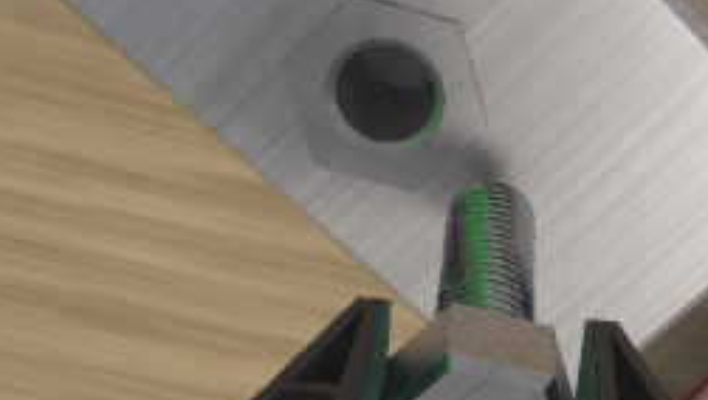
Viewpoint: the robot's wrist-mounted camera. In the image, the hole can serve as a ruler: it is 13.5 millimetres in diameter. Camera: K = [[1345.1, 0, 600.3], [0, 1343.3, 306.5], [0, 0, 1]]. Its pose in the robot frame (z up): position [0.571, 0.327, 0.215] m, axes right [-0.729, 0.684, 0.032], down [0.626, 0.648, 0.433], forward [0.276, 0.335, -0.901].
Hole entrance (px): (384, 96)
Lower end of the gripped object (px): (491, 219)
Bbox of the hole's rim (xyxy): [333, 47, 435, 145]
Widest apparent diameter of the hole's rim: 104 px
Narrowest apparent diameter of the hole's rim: 96 px
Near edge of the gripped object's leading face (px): (501, 181)
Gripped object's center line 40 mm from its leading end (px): (480, 391)
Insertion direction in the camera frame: [-0.03, -0.43, 0.90]
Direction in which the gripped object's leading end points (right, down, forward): [-0.04, -0.52, 0.86]
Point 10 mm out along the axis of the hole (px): (375, 120)
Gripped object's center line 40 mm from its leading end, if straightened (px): (476, 360)
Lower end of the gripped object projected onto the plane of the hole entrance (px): (493, 201)

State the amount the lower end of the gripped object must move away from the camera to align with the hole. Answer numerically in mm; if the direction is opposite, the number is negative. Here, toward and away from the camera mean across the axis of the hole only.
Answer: -10.8

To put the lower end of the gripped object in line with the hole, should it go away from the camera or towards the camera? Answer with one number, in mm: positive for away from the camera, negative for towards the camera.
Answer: -10.8

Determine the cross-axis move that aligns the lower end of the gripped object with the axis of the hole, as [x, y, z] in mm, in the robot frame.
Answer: [-0.1, -20.3, 0.0]

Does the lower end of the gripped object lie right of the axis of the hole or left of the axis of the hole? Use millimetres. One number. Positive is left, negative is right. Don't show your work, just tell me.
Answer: -17.3

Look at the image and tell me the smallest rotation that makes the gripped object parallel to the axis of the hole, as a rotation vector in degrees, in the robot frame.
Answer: [4, -3, 0]

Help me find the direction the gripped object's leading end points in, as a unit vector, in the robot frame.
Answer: [-0.06, -0.07, -1.00]

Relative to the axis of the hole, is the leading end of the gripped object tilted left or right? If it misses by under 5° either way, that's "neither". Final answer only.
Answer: neither

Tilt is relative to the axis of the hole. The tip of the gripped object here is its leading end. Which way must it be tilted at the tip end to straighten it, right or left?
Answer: right

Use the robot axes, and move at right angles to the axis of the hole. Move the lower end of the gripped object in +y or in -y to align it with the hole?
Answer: -y

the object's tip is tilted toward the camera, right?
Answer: yes

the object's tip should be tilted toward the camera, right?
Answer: no
